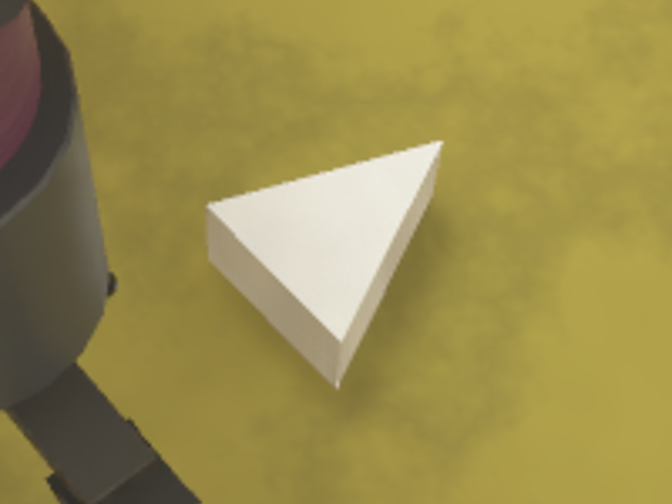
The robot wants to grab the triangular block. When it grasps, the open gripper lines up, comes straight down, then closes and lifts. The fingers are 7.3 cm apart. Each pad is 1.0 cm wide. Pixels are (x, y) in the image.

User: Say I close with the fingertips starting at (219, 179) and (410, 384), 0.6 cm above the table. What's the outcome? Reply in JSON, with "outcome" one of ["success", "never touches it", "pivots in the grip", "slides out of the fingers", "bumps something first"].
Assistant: {"outcome": "success"}
